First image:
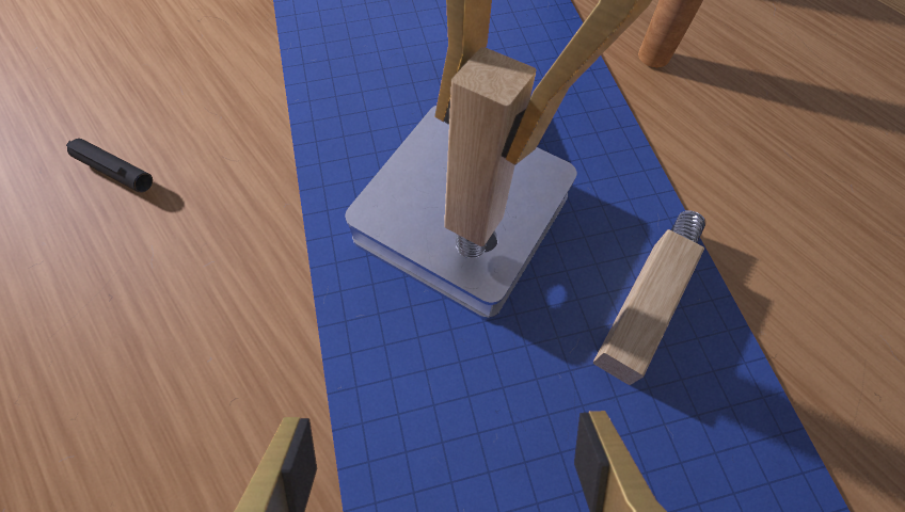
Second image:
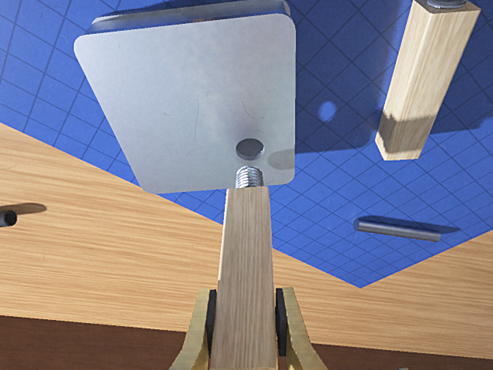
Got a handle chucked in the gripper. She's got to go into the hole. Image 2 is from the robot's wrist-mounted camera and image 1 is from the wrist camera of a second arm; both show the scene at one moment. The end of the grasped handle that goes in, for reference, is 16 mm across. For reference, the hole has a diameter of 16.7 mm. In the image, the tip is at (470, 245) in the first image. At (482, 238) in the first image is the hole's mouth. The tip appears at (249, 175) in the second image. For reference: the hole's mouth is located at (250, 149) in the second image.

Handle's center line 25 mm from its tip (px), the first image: (474, 218)
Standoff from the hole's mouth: 9.1 mm
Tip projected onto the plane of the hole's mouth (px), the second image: (249, 164)

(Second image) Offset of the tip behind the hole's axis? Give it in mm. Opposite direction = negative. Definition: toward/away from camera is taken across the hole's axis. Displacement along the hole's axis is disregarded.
11.7

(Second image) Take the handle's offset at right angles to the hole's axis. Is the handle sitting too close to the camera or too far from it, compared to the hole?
Too far

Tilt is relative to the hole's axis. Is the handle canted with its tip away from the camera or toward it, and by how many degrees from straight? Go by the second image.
Tip away from the camera, 4°

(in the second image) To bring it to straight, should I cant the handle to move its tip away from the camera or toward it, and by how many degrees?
Tip toward the camera, 4°
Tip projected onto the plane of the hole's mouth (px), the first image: (469, 253)

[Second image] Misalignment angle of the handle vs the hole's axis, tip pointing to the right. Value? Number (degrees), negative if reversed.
1
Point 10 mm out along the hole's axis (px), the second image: (250, 161)
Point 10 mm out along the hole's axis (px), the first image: (484, 229)
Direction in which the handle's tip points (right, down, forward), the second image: [0.02, -0.66, 0.75]

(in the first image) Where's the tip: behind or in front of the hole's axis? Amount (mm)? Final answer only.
In front, 10.2 mm

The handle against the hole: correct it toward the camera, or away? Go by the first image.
away
